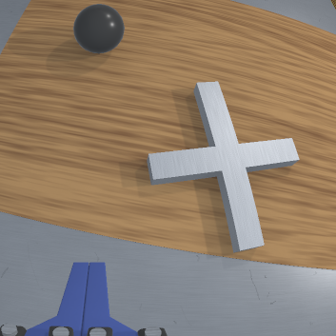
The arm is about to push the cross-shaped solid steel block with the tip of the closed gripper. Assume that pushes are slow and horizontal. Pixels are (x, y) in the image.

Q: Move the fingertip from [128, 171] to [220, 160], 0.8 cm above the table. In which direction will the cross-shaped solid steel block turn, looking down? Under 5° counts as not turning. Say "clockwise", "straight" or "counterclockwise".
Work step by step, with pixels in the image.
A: In the image, it goes mostly right.
The center of mass is at [227, 160].
The push's line passes through the center of mass.
Pushing right, through the center of mass, slides it with almost no turn.
Answer: straight
